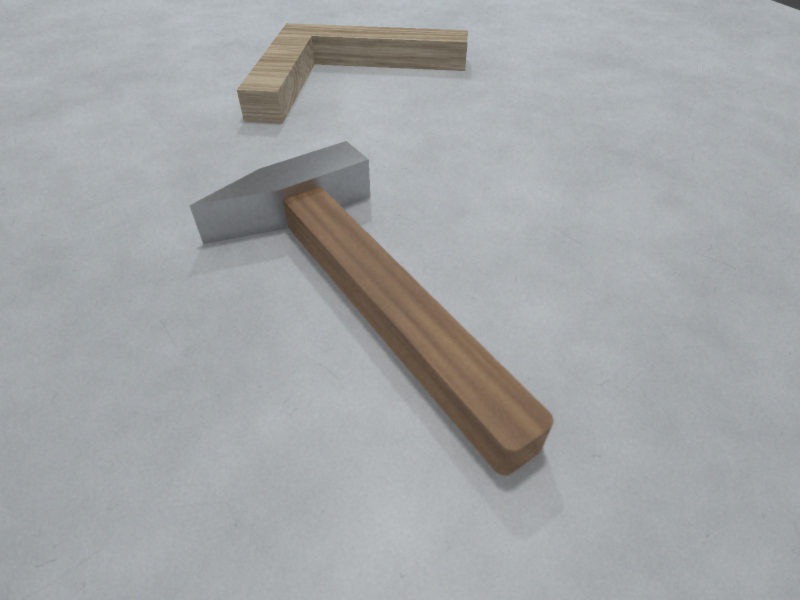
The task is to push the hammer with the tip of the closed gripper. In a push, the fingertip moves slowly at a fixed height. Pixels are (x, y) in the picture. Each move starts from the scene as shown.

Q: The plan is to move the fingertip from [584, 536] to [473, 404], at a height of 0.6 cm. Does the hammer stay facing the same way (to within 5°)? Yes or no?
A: Yes

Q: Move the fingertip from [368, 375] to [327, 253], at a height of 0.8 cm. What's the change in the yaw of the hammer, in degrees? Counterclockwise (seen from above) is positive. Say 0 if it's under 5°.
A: 7

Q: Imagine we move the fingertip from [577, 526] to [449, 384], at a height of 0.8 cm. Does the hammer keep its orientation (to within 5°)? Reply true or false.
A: true

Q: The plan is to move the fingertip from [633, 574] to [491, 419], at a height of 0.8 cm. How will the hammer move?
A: It slides along with almost no turn.
